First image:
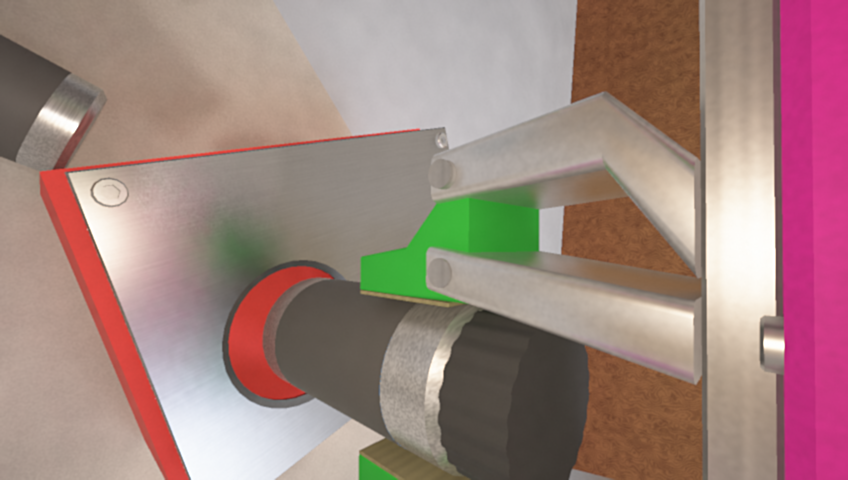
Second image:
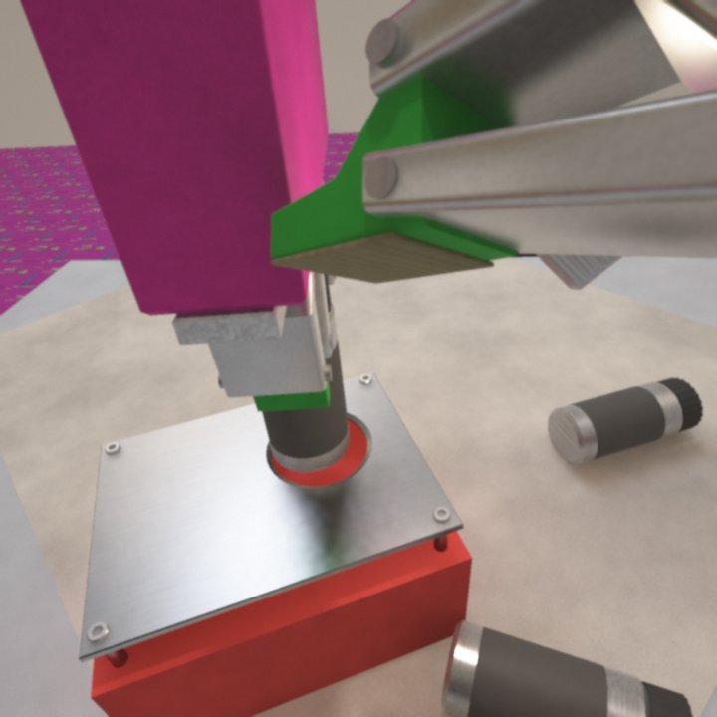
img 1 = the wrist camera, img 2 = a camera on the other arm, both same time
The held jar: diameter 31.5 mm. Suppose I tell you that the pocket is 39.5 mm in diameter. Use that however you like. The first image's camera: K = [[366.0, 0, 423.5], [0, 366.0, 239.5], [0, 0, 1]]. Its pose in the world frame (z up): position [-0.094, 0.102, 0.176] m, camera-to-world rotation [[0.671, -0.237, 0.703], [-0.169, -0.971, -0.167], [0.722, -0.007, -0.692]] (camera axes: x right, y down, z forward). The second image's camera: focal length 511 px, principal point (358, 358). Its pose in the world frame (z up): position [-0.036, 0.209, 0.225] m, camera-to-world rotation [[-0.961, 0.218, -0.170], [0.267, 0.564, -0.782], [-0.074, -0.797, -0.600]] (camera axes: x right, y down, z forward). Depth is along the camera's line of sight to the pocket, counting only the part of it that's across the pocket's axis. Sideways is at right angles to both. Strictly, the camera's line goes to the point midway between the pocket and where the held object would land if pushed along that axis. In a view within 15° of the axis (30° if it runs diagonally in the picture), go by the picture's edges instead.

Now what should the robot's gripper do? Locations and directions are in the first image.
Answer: It's lined up and straight, so guide it straight in.
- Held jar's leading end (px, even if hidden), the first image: (311, 329)
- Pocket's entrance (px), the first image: (300, 332)
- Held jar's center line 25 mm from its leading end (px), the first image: (361, 344)
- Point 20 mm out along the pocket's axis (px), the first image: (338, 345)
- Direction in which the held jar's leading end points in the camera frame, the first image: [-0.72, 0.01, 0.69]
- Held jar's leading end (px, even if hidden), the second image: (311, 445)
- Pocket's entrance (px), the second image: (319, 445)
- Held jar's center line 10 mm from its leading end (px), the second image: (308, 427)
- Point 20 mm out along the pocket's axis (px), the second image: (312, 409)
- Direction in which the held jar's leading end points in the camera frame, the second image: [0.07, 0.80, 0.60]
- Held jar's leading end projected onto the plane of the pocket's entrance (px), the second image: (311, 447)
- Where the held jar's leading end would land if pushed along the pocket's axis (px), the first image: (309, 328)
